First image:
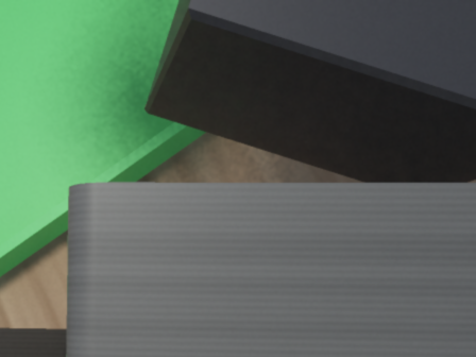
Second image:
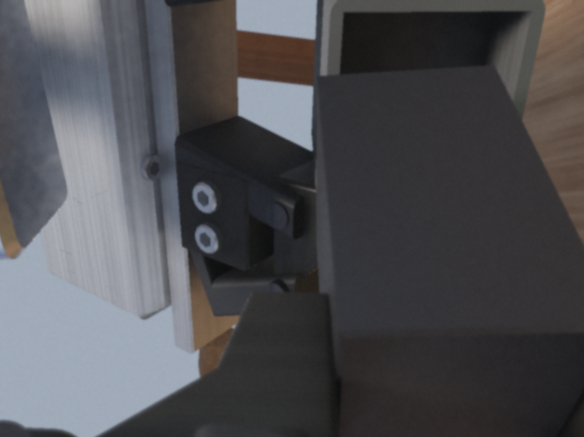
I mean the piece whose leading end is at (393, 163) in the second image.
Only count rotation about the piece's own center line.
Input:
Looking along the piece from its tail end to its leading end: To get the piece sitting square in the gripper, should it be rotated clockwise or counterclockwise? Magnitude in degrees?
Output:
3° clockwise
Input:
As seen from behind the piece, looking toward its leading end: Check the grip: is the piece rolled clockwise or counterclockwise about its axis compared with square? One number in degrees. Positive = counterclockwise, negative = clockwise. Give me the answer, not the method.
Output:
3
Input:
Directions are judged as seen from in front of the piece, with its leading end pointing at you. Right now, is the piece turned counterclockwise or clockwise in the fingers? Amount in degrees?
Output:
3° clockwise
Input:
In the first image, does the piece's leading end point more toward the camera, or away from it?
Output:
toward
